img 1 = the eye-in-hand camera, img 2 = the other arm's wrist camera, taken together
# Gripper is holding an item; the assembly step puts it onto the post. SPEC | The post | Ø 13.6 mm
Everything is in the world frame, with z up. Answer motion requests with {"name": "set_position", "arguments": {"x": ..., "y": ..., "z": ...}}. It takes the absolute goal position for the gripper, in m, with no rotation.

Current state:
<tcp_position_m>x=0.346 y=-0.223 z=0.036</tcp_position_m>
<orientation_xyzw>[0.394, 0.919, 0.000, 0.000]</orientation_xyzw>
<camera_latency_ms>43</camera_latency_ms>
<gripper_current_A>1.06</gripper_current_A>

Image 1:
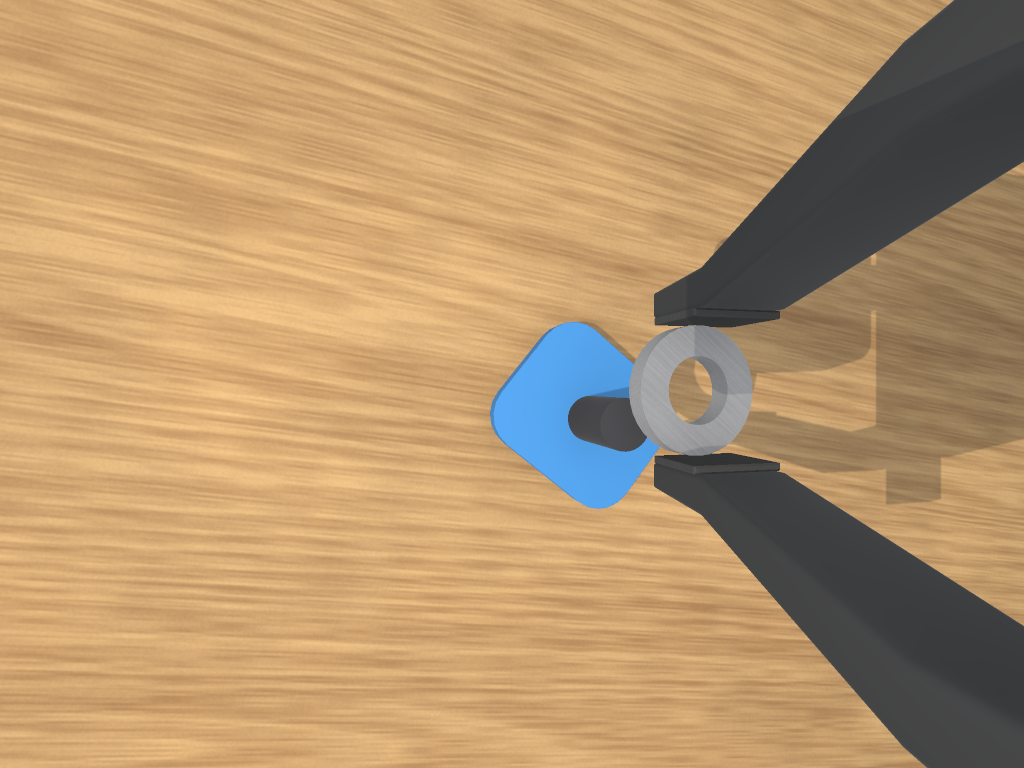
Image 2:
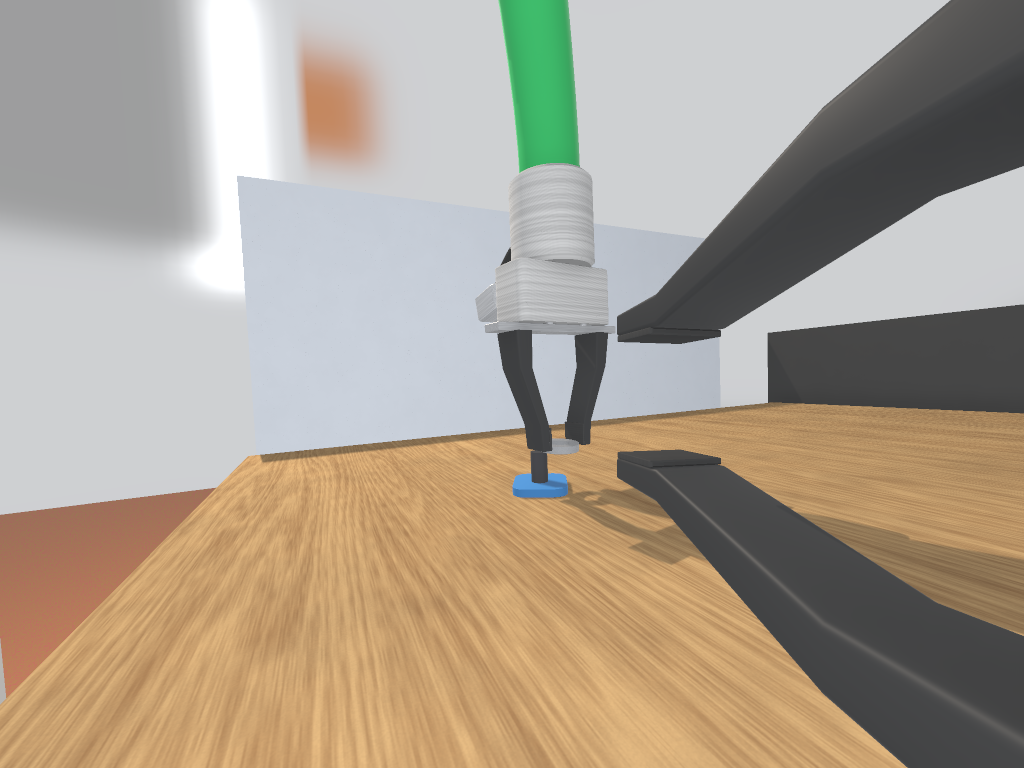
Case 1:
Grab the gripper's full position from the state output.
x=0.346 y=-0.223 z=0.036
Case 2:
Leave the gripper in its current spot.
{"name": "set_position", "arguments": {"x": 0.346, "y": -0.223, "z": 0.036}}
